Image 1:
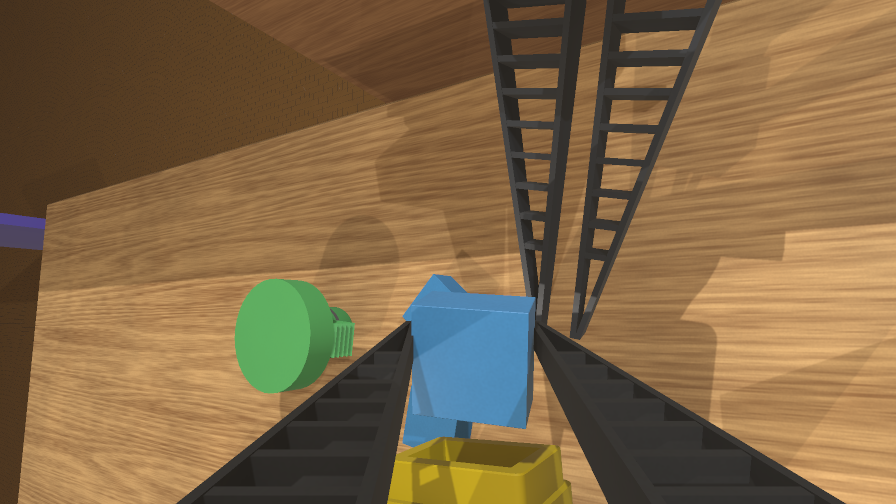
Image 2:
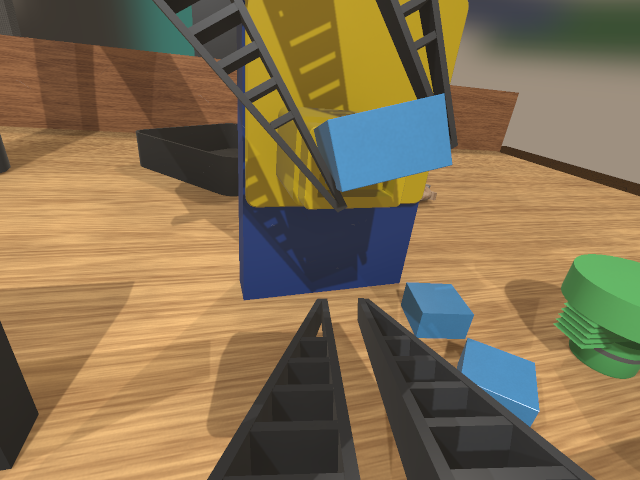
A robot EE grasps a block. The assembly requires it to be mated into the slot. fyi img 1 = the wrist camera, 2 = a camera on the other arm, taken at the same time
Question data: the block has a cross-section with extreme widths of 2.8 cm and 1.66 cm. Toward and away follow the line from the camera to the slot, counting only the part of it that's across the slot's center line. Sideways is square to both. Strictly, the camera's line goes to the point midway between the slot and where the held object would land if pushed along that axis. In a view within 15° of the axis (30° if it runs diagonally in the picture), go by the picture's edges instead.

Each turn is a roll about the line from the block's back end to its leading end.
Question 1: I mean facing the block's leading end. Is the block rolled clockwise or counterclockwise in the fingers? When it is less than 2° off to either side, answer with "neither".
counterclockwise
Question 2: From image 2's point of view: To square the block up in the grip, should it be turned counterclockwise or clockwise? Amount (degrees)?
counterclockwise, 15°
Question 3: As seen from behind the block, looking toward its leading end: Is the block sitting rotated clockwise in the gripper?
yes
